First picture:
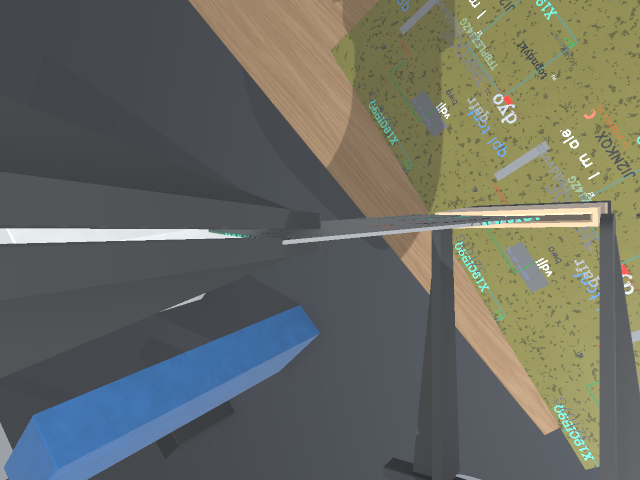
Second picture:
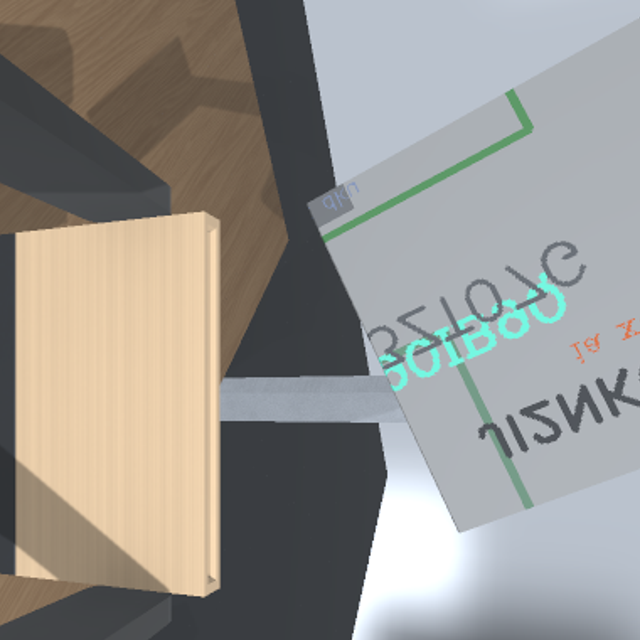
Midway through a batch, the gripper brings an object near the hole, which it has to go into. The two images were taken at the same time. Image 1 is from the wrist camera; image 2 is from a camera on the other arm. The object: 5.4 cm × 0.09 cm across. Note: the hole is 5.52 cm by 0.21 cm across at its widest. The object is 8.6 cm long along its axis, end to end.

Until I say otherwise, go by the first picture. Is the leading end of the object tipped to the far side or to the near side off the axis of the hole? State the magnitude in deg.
near side, 23°
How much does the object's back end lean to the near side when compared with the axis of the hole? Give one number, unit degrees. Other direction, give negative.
-23
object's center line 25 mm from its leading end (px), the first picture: [416, 221]
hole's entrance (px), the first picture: [508, 219]
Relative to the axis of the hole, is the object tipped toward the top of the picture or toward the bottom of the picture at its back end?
up
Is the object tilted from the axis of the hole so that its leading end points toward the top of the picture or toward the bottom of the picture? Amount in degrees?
down, 7°
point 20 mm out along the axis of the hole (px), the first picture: [493, 223]
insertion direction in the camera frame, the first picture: [0.58, -0.11, 0.80]
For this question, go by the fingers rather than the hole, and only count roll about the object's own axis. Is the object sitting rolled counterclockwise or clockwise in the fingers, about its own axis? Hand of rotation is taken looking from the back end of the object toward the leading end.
clockwise
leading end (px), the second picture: [379, 361]
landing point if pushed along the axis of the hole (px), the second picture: [218, 365]
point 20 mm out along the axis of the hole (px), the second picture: [338, 404]
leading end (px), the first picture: [470, 216]
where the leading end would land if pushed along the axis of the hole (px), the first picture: [491, 211]
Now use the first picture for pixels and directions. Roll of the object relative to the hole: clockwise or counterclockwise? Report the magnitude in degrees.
clockwise, 1°
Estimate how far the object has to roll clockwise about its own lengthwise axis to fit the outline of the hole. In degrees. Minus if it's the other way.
-1
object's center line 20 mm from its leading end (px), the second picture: [514, 300]
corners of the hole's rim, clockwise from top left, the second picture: [209, 230], [214, 233], [214, 575], [209, 577]
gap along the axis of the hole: 25.4 mm
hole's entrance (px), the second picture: [212, 404]
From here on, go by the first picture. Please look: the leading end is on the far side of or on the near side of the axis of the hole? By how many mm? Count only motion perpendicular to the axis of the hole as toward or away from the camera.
far side, 5.4 mm
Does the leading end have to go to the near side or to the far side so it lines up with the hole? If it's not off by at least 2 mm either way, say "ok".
near side
